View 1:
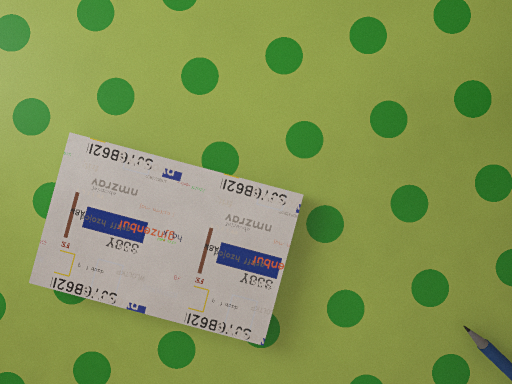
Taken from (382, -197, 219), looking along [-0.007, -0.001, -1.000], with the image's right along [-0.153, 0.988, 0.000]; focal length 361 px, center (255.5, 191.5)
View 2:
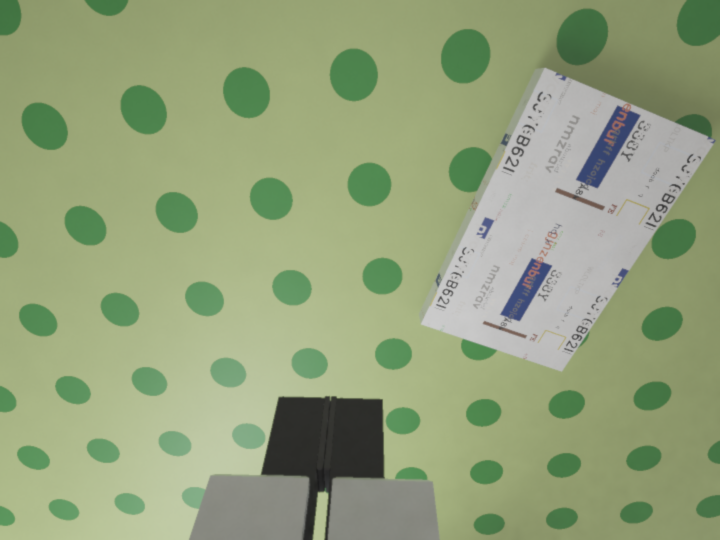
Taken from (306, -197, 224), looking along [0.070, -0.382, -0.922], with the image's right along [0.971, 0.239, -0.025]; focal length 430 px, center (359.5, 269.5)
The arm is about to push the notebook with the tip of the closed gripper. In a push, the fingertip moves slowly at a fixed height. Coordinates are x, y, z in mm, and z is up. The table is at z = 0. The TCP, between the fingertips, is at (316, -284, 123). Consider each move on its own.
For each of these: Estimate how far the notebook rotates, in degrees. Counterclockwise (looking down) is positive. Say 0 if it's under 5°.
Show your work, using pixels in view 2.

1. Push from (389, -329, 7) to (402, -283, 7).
Center of mass: (550, 237)
Path: (451, 359) to (500, 297)
Looking along the push, its line passes 1 mm left of the center of mass.
That leaves almost no lever to turn it.
Answer: 0

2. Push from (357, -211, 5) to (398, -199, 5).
Center of mass: (550, 237)
Path: (464, 146) to (554, 141)
Looking along the push, its line passes 49 mm left of the center of mass.
Pushing on the left turns it clockwise.
Answer: -24
